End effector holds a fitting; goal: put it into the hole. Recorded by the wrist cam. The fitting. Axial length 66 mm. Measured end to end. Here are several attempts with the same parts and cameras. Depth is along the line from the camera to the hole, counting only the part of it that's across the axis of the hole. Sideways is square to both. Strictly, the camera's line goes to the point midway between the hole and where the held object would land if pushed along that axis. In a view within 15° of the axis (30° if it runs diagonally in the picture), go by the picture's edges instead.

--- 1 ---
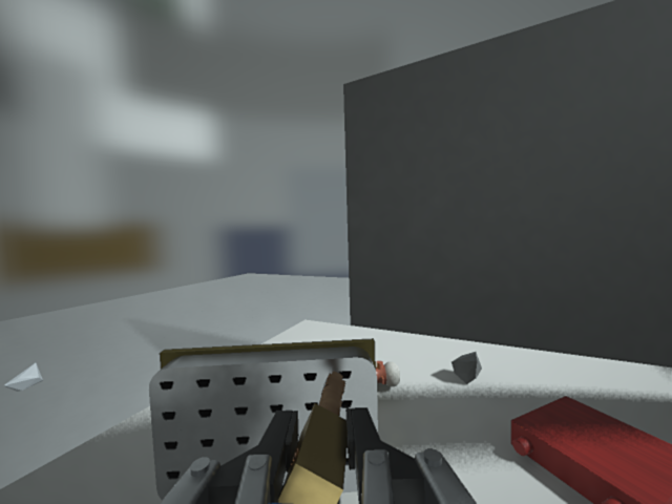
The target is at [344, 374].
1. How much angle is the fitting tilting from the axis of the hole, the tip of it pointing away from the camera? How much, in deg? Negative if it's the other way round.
+3
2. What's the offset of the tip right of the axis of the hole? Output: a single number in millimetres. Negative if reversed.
-3.9

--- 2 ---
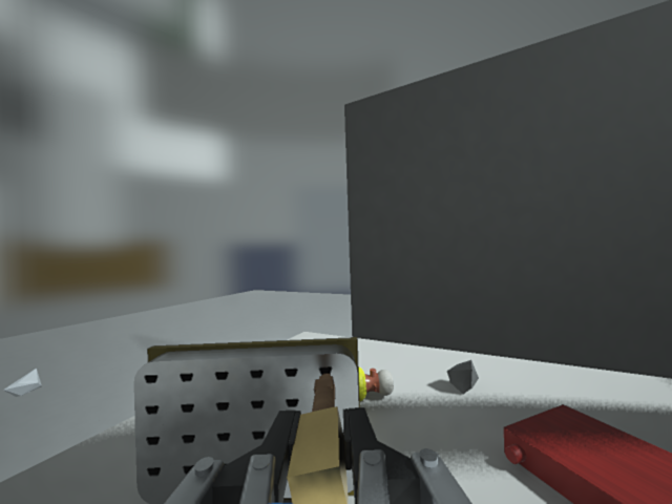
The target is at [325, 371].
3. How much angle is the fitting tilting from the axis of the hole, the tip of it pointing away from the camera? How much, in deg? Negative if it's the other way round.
-1
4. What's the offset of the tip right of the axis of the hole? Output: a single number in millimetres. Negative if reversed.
+0.1

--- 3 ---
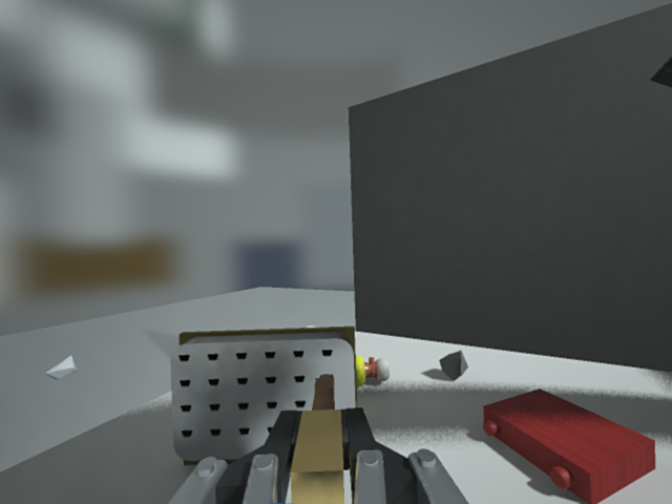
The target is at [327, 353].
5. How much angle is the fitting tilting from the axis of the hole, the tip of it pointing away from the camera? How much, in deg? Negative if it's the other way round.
0
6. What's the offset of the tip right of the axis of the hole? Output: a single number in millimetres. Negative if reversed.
0.0

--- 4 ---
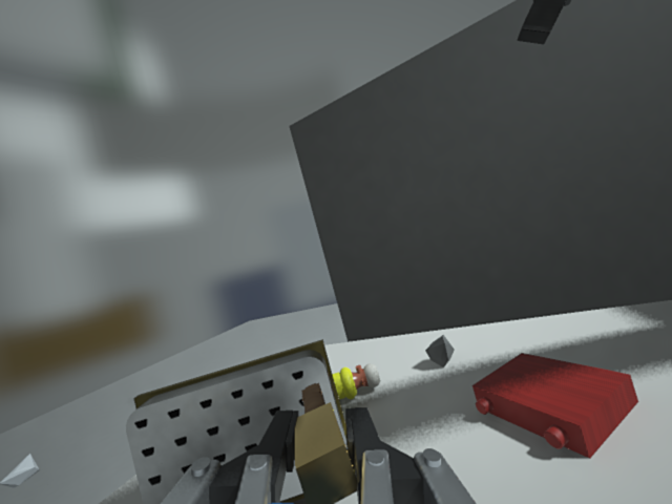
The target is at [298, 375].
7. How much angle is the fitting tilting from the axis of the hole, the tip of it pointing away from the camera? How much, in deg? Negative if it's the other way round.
+4
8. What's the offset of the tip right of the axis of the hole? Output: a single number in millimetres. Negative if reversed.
+7.7

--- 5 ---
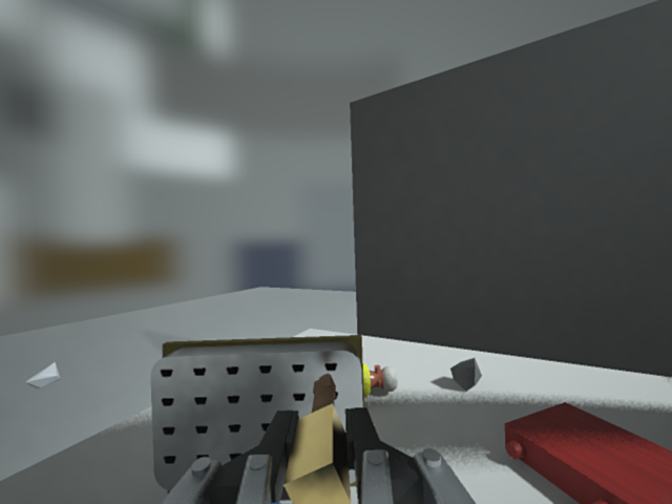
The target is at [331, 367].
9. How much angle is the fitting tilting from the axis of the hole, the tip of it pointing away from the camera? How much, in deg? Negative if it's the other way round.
0
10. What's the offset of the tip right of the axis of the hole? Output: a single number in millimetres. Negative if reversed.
-2.7

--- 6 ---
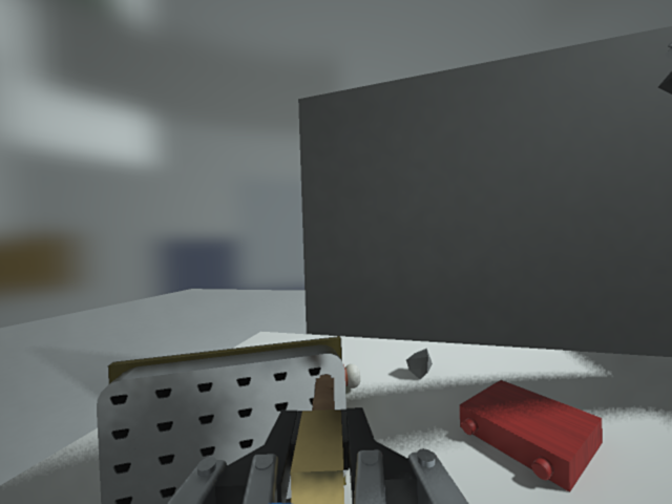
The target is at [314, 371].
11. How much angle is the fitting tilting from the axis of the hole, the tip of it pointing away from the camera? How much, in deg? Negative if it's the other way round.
+5
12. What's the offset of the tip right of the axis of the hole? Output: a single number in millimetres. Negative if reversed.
+4.6
